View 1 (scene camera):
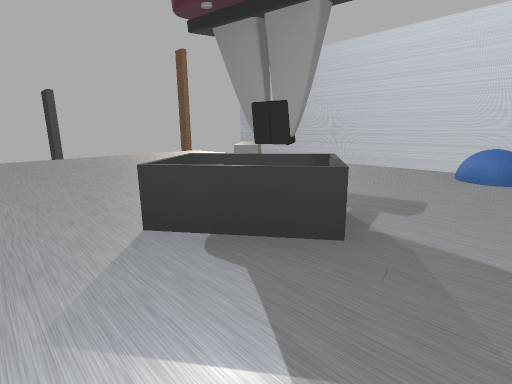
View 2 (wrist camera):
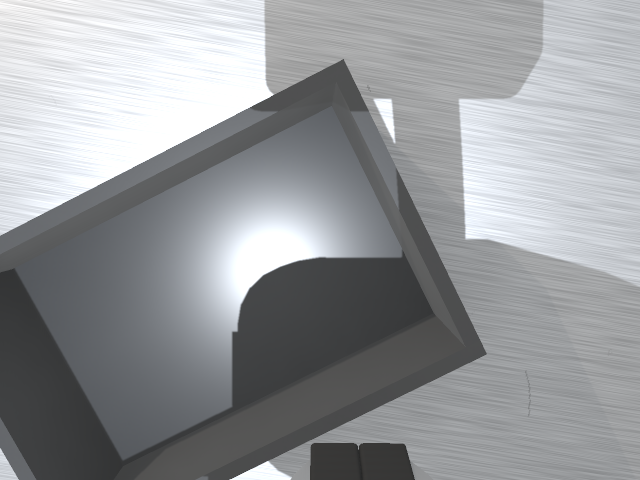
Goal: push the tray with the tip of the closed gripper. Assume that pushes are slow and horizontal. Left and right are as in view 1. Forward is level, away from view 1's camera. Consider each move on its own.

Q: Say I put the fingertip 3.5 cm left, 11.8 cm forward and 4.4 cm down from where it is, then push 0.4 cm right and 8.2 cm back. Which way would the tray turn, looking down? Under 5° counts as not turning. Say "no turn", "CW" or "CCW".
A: CCW

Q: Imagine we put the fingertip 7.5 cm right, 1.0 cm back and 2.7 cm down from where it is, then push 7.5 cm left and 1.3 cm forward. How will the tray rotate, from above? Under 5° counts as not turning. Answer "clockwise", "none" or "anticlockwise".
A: clockwise

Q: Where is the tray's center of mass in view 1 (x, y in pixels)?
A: (250, 194)

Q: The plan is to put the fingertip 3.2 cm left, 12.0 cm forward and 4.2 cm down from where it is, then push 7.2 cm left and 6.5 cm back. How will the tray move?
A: It slides, and turns counterclockwise by about 35° (seen from above).

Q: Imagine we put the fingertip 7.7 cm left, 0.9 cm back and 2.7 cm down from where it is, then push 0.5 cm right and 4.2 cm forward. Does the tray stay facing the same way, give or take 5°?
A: No

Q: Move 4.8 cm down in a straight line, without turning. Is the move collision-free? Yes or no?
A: No

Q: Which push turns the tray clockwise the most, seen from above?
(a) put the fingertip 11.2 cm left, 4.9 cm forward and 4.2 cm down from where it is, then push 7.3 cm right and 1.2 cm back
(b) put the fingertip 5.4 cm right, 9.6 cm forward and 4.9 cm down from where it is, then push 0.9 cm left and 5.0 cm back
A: (b)
